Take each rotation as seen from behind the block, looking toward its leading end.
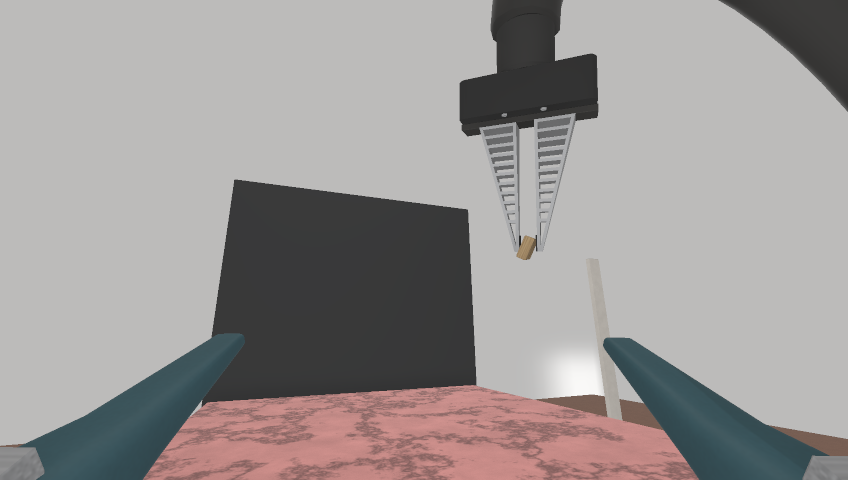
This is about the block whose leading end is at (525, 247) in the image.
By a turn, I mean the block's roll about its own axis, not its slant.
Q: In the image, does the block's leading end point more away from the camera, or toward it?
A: toward
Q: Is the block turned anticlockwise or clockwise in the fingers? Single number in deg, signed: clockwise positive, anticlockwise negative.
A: -23
